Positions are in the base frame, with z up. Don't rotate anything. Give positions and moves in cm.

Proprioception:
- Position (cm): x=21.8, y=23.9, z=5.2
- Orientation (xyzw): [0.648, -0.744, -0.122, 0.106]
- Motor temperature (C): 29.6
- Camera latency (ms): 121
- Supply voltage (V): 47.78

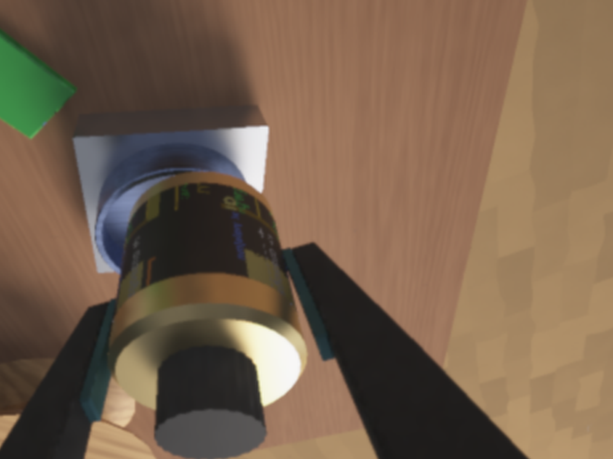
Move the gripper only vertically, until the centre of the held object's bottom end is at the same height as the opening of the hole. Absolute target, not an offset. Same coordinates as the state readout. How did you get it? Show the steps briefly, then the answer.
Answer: Now at x=21.8, y=23.9, z=5.2
Move by x=0.0, y=0.0, z=-0.4
x: 21.8 + 0.0 = 21.8
y: 23.9 + 0.0 = 23.9
z: 5.2 - 0.4 = 4.8
So: x=21.8, y=23.9, z=4.8
